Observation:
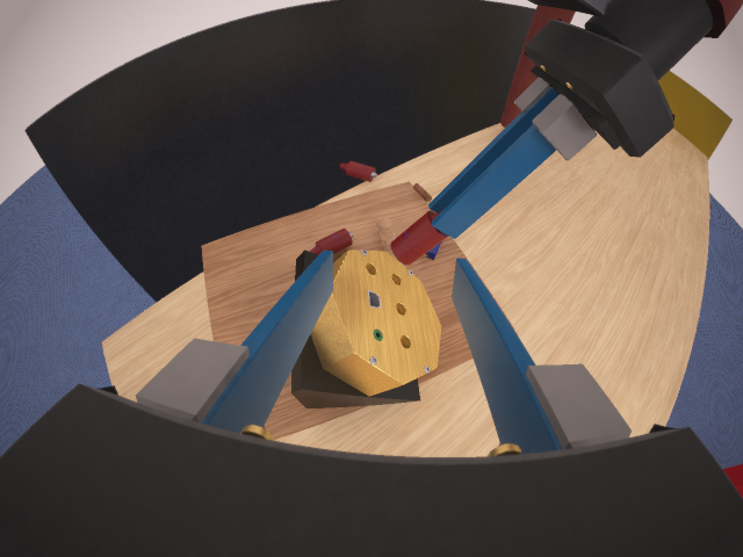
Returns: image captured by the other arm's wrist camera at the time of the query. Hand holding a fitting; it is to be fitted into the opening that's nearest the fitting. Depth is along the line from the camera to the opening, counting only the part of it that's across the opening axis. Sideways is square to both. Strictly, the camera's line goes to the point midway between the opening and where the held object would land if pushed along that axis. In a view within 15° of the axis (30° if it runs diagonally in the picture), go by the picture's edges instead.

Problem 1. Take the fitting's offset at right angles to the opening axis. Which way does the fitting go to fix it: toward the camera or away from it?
Away from the camera, 5.9 mm.
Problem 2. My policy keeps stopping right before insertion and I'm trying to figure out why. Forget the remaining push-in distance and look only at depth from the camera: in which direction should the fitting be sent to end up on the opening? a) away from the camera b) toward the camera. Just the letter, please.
a
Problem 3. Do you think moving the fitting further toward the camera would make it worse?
Yes
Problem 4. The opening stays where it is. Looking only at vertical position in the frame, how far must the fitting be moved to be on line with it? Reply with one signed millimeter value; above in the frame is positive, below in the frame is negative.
+4.8 mm
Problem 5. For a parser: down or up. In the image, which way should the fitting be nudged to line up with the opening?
up
